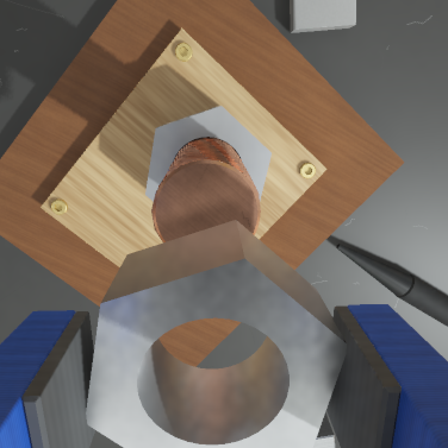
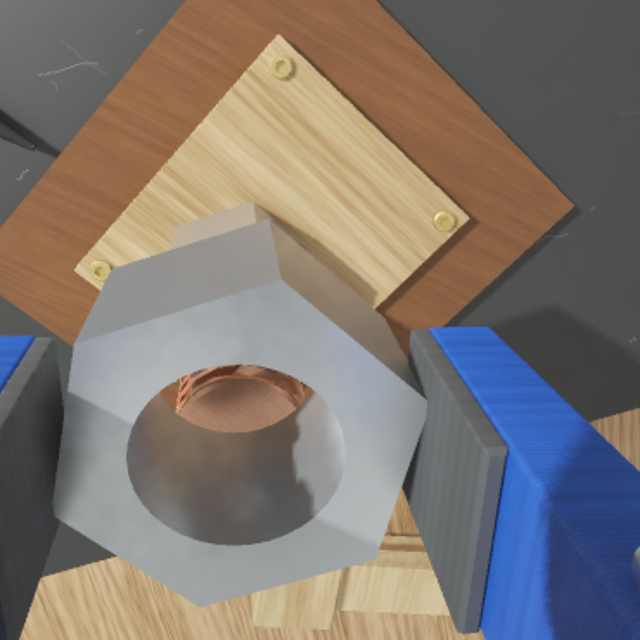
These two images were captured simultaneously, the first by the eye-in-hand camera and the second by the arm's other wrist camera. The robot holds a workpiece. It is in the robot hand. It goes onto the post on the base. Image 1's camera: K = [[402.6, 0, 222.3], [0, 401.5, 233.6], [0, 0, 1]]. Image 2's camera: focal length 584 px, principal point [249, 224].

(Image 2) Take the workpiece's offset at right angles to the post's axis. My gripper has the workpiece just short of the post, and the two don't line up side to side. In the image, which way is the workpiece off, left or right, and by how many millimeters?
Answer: Left, 0.7 mm
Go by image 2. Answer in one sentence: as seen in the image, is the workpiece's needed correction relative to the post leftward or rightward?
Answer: Its needed correction is rightward.
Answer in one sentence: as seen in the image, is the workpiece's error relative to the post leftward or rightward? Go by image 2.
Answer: Its error is leftward.
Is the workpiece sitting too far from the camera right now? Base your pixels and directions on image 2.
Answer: No
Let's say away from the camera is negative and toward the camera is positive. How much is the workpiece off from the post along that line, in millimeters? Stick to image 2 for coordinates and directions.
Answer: +20.3 mm
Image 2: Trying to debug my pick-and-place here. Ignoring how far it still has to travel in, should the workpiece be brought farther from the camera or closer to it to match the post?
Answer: Farther
